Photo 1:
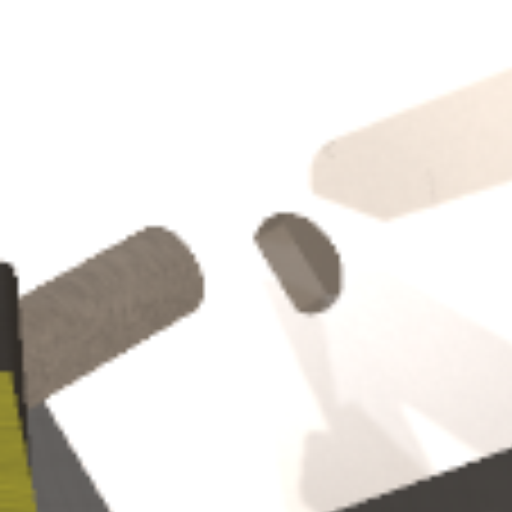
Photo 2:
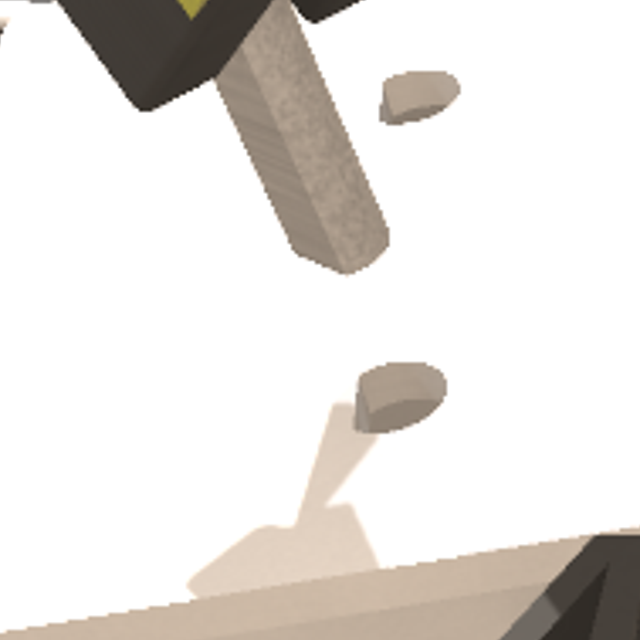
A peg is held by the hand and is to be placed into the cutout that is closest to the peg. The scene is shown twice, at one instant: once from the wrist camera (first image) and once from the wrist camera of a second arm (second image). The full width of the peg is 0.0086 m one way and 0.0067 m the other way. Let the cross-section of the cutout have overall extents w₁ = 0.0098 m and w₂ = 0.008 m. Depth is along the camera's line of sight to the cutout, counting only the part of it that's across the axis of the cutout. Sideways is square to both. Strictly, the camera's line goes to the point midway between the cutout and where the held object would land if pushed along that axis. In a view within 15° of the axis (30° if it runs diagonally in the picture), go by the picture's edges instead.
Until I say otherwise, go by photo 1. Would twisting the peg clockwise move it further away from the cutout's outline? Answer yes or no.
No

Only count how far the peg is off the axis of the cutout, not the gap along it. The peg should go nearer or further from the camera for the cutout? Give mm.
Nearer, 1.4 mm.

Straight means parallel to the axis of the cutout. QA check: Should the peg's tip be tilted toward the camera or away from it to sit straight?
The tip should be tilted 5.2° away from the camera.

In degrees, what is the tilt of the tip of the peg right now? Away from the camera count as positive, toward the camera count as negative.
-5.2°

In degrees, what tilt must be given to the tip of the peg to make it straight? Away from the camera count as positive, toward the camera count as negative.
+5.2°

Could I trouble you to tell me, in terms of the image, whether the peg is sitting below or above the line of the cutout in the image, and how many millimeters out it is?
Above, 5.1 mm

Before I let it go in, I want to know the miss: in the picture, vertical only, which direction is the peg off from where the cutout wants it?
Up
